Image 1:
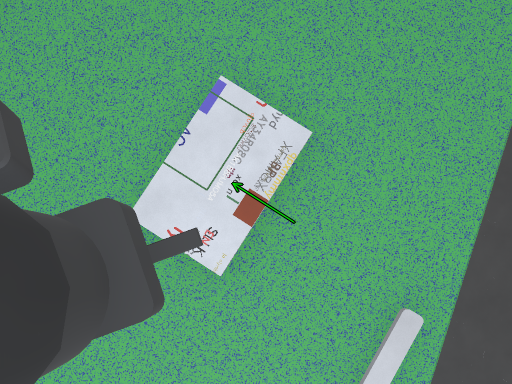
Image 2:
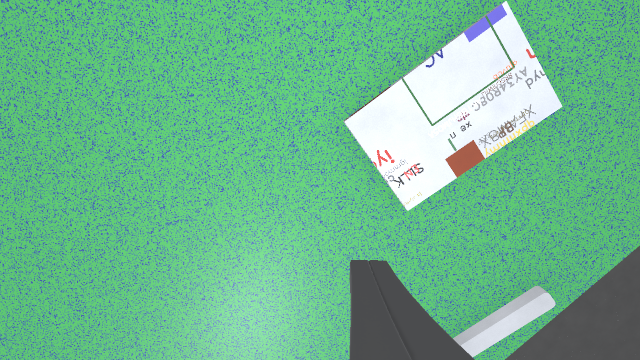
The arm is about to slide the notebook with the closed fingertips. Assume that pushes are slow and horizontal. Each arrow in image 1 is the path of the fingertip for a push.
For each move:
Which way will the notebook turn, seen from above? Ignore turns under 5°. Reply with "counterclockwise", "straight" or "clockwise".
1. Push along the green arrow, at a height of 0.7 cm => straight
